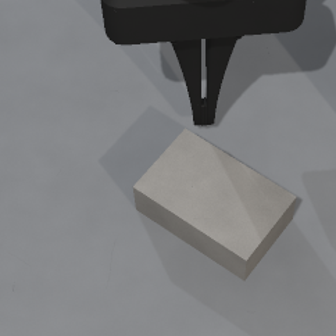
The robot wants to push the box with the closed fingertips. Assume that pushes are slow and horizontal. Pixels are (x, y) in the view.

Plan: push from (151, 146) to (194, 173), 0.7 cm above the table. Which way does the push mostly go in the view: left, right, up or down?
right

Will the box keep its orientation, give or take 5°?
No
